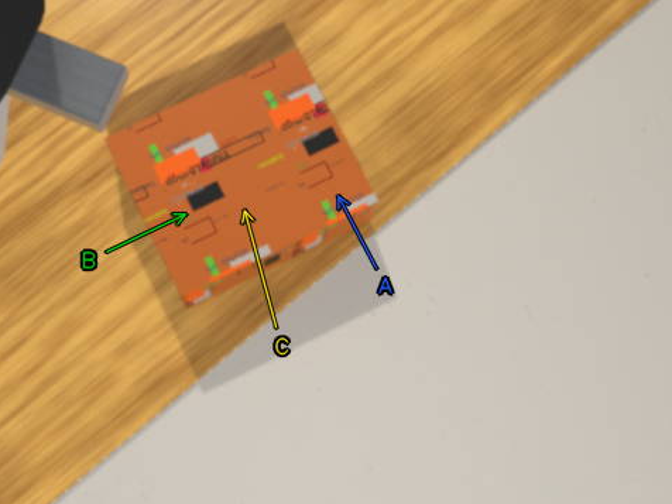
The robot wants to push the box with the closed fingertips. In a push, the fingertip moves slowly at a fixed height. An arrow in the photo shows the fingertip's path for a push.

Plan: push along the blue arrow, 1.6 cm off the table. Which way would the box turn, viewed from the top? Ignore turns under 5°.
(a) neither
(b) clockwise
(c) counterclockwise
c
